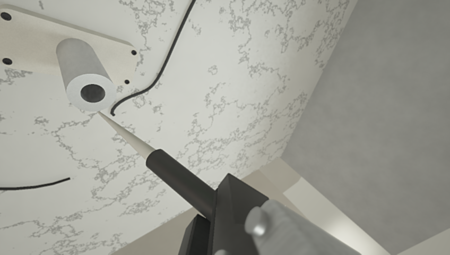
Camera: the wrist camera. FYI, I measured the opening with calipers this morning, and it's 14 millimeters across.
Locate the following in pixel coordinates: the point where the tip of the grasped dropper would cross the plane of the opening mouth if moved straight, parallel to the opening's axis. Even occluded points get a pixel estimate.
(91, 92)
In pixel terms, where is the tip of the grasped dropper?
(98, 112)
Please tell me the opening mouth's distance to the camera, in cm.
15.6 cm
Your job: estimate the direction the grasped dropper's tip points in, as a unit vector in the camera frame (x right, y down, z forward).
[-0.80, -0.49, 0.36]
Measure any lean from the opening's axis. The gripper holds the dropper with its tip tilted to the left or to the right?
The tip is tilted to the left.
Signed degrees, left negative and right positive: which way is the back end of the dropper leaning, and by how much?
+17°
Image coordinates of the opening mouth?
(93, 93)
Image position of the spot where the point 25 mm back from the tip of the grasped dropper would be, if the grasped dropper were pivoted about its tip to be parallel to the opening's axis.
(109, 137)
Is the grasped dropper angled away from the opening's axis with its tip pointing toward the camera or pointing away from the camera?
Toward
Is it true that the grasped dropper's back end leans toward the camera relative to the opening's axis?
No
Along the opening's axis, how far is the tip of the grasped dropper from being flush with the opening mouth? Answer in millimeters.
24.6 mm
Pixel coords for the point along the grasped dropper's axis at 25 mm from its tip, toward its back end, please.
(124, 133)
